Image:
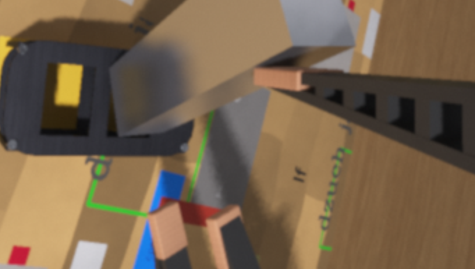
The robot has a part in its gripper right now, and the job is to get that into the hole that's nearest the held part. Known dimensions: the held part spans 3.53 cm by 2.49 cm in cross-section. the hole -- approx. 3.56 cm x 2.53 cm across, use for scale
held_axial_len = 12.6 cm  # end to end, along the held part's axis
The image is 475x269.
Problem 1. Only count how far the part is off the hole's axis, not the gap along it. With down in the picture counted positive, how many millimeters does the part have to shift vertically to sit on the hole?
2.4 mm
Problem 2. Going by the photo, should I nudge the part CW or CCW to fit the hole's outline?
Nudge it 6° CW.
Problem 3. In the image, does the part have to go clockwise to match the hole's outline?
Yes.
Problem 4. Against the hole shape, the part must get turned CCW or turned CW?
CW
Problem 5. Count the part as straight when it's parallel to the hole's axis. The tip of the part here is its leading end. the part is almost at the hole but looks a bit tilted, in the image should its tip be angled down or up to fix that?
its tip should be angled up.
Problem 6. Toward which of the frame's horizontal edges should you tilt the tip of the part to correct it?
Toward the top edge
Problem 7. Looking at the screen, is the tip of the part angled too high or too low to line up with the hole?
Too low
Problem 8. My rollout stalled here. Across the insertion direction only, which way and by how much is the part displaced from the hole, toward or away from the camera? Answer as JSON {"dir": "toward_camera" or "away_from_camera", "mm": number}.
{"dir": "toward_camera", "mm": 1.9}
